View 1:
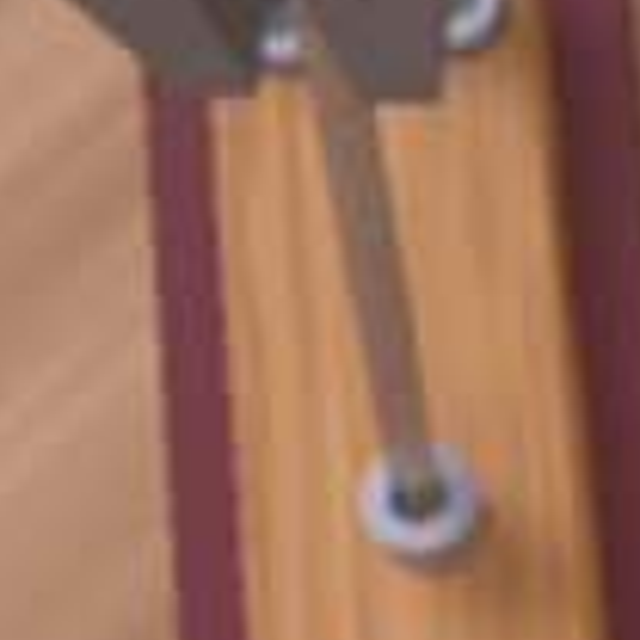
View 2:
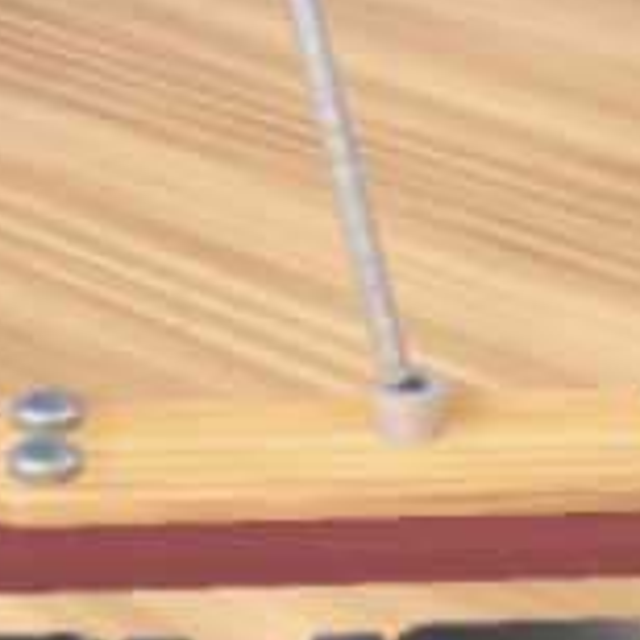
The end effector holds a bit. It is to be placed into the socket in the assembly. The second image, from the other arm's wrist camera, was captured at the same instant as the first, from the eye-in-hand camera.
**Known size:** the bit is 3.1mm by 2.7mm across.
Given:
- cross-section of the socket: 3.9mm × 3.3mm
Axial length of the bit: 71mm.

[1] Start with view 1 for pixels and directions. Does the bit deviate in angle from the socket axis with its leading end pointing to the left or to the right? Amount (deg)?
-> left, 5 degrees
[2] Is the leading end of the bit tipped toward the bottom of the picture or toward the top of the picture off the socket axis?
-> down
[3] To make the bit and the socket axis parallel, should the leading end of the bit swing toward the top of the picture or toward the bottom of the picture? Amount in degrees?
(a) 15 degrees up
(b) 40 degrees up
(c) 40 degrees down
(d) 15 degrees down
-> a
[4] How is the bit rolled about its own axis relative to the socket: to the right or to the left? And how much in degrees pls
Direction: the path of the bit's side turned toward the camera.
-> Can't tell exactly from this view: probably between 19 degrees left and 10 degrees right. I'd look again from closer, or from another side.
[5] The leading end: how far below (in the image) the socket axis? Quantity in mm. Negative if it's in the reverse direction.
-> -1
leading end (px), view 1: (413, 472)
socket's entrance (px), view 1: (418, 496)
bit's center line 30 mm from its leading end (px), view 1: (345, 118)
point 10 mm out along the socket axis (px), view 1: (375, 431)
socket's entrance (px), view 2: (410, 384)
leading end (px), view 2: (396, 379)
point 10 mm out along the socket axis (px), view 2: (413, 282)
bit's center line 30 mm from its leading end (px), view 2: (319, 65)
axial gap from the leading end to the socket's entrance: 0 mm
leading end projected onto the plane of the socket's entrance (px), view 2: (396, 384)
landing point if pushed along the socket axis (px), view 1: (415, 475)
